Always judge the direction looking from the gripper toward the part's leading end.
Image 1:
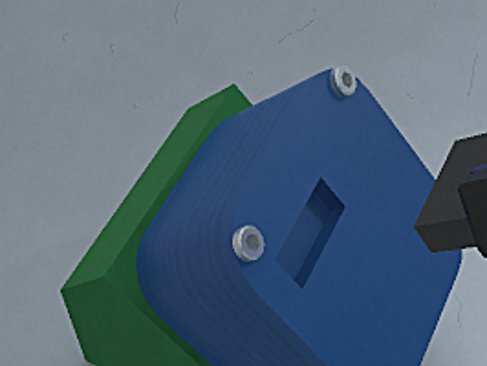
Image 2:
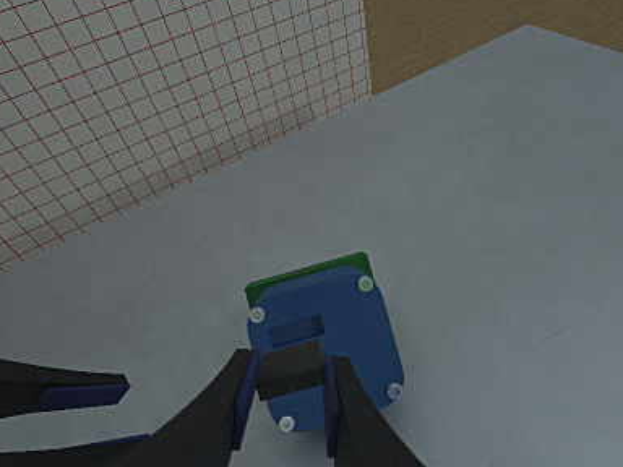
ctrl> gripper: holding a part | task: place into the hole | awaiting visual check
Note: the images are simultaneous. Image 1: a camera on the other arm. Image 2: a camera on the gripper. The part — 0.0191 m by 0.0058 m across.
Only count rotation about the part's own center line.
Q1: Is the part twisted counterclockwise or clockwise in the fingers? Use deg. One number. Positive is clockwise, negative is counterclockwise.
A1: -21
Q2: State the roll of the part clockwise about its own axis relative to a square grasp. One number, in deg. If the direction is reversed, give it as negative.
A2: -21
